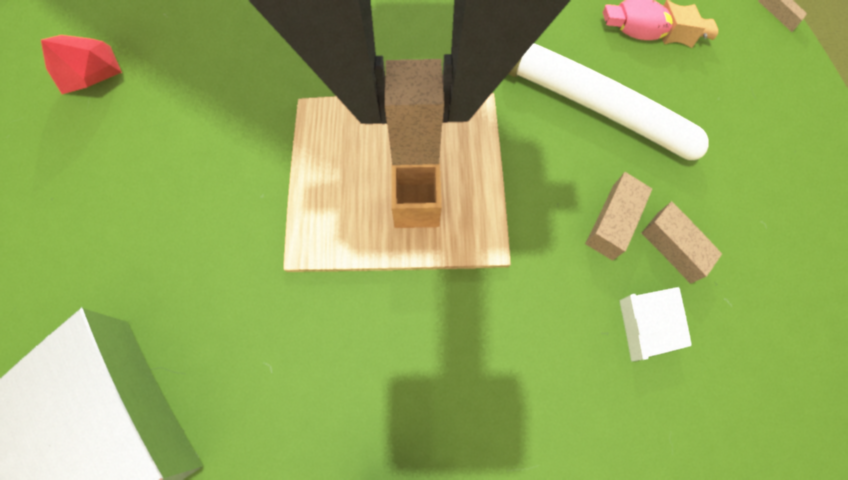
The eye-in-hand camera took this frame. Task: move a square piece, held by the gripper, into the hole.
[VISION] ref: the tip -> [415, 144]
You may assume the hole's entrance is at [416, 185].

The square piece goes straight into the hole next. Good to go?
Yes. It's lined up and straight, so guide it straight in.
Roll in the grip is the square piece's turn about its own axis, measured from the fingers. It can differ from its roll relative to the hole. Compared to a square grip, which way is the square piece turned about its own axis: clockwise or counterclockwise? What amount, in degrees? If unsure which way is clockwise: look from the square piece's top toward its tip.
0 degrees
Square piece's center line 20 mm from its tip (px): [414, 108]
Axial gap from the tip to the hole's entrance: 30 mm
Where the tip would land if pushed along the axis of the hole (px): [416, 185]
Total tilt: 0 degrees
